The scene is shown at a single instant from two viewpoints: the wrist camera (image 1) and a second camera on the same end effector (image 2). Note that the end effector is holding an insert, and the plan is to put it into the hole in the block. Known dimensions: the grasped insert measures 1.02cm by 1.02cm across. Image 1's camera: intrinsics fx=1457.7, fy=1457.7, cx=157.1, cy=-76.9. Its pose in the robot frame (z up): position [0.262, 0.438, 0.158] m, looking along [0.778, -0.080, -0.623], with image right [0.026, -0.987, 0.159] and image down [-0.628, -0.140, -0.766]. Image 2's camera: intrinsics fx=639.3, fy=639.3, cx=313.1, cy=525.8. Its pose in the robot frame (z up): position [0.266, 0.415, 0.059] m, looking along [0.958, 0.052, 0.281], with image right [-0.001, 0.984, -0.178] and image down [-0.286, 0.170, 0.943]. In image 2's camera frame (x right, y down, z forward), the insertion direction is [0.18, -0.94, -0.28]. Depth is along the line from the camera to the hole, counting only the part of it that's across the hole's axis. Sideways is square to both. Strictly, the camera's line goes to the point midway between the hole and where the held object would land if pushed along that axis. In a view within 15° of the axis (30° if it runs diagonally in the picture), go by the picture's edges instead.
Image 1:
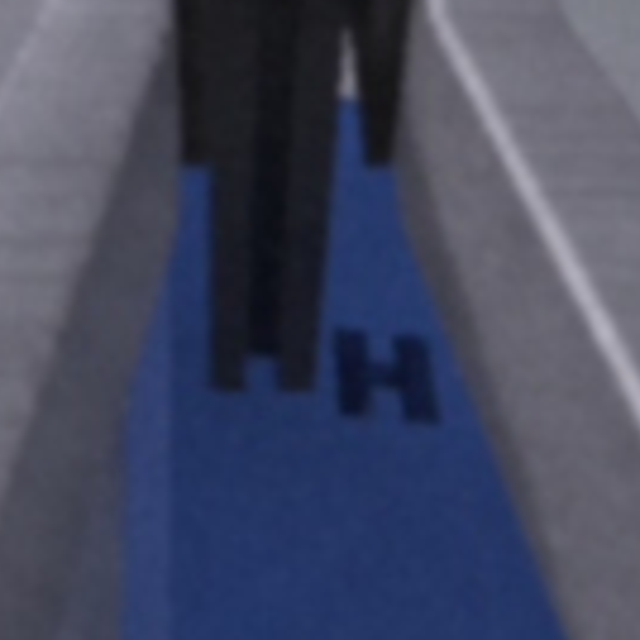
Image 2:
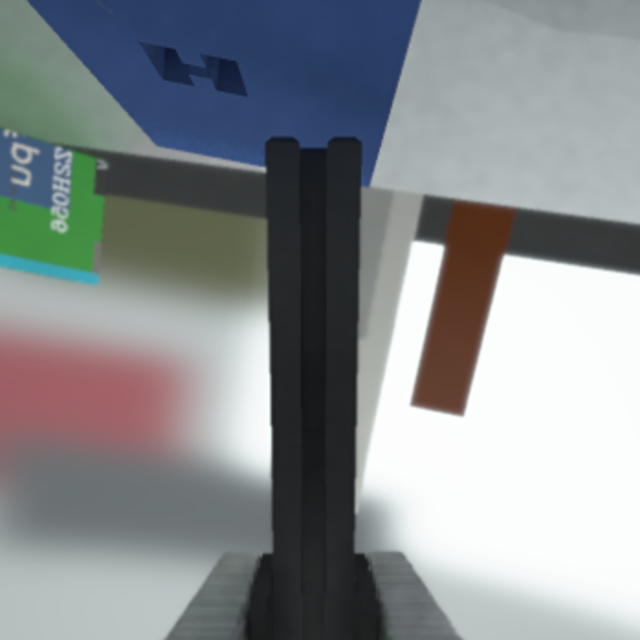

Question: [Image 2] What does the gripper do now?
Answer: Tilt the insert's rear end 10° left and 3° away from the camera, pivoting on its tip. Move the insert 14.0 mm left and 4.8 mm away from the camera. Then guide it straight in.
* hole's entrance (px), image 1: (384, 374)
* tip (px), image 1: (258, 348)
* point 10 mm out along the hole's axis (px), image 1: (410, 316)
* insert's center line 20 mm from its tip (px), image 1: (264, 219)
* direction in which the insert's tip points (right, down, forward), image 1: [0.02, 0.76, 0.65]
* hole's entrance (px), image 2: (197, 71)
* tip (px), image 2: (313, 149)
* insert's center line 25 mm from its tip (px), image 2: (313, 378)
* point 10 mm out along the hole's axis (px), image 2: (186, 168)
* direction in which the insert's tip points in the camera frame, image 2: [0.00, -0.97, -0.26]
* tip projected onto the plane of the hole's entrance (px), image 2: (323, 87)
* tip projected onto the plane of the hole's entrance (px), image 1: (246, 383)
